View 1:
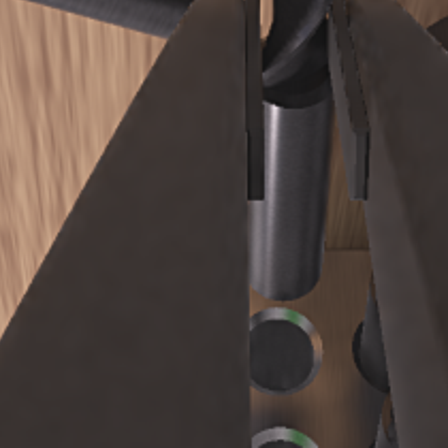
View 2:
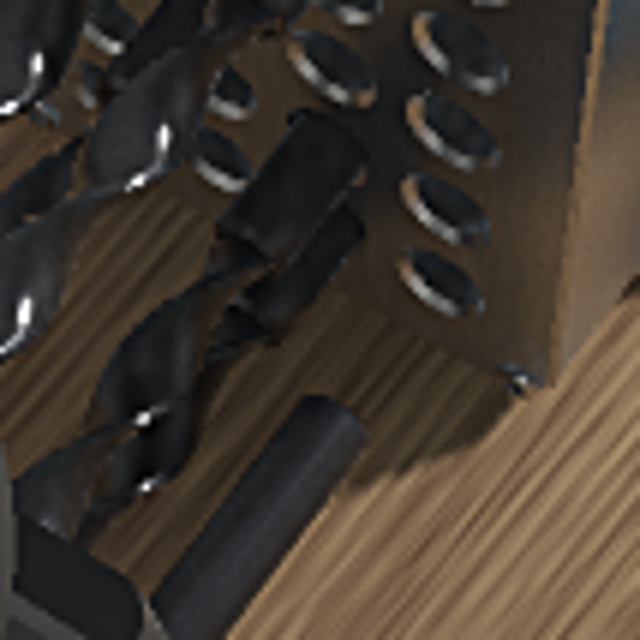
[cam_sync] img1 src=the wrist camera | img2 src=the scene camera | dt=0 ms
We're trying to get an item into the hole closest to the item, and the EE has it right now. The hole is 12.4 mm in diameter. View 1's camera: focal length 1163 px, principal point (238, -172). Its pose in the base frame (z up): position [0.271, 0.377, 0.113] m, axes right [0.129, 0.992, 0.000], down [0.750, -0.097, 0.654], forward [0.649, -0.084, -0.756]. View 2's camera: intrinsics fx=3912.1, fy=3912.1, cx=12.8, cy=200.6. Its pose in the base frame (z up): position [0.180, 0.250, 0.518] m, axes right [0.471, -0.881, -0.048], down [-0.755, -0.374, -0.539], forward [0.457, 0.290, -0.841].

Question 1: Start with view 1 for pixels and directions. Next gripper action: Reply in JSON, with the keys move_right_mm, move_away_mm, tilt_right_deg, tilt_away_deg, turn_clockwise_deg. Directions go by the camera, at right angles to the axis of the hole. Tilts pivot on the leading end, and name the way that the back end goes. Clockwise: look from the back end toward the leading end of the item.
{"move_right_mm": 0.0, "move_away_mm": -0.1, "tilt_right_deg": 0, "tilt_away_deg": 0, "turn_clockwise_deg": 0}
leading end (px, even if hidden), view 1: (282, 267)
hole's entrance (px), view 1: (278, 350)
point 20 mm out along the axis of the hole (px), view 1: (281, 292)
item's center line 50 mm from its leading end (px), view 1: (292, 64)
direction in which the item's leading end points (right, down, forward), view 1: [0.00, 0.76, 0.65]
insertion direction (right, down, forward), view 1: [0.00, 0.76, 0.65]
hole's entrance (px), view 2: (440, 282)
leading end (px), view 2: (338, 417)
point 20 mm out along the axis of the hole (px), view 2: (367, 380)
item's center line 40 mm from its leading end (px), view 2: (183, 623)
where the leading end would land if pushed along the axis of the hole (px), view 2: (440, 283)
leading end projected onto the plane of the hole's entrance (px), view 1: (278, 350)
